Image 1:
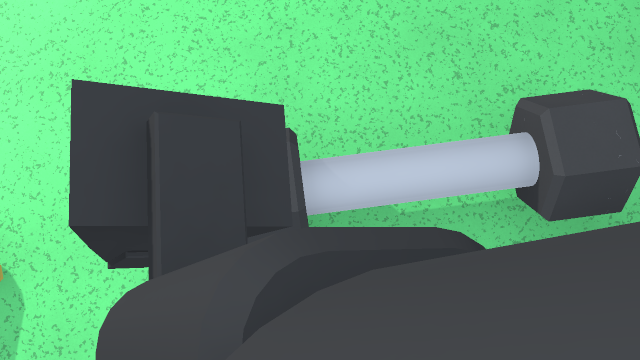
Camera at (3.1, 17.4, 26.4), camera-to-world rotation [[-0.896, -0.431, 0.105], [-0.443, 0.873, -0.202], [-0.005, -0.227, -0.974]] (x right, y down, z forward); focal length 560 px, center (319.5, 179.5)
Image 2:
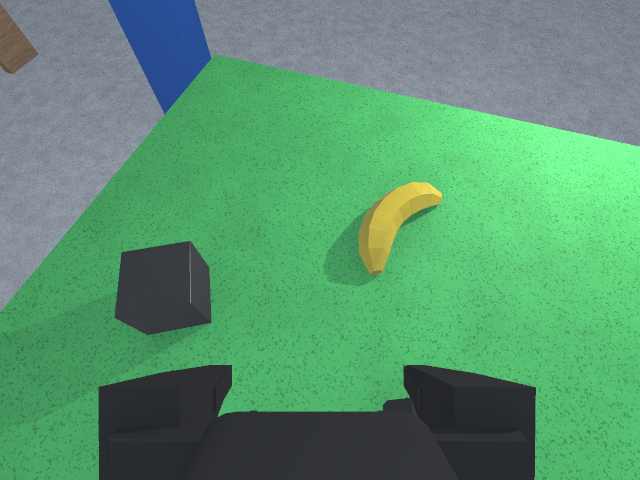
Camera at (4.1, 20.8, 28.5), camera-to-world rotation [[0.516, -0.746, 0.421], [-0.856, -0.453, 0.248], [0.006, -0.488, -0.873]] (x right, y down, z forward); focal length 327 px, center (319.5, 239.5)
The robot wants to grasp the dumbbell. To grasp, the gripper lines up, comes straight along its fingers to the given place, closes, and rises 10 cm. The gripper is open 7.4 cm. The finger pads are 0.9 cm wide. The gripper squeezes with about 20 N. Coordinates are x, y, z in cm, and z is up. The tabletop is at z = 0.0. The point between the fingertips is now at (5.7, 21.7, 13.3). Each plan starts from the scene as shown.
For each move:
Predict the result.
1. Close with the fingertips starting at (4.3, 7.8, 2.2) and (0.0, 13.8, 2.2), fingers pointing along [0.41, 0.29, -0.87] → It's held firmly, and lifts cleanly.
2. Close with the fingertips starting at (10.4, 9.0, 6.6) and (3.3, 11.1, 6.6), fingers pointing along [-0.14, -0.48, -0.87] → The fingers miss it, and close on air.
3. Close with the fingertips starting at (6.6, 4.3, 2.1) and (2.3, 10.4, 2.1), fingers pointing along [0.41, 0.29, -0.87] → A finger hits the dumbbell on the way in.
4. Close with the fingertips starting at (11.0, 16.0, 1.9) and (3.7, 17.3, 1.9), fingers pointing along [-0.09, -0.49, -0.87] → It slips out as the fingers close.
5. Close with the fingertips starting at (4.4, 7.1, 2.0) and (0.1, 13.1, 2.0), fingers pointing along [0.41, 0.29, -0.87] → It's held firmly, and lifts cleanly.
